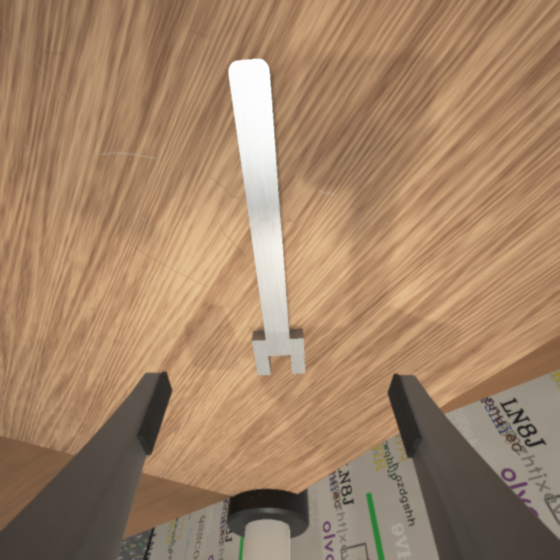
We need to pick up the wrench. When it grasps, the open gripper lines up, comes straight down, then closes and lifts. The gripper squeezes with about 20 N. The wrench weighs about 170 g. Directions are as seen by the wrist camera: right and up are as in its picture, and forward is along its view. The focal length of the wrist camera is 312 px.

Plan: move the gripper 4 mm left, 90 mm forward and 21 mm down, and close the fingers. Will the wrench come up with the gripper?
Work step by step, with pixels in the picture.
Open fingertips: (212, 367) and (335, 369)
Their height above the table: 4 mm
Way in: clear.
The fingers overlap it by 4 mm from their tips.
Width at the pads: 30 mm
Once gripped, the pads press on it head-on.
Weight: about 170 g
Center of mass: (271, 274), 74 mm horizontally from the middle of where it's gripped
The pads can hold that.
Answer: Yes
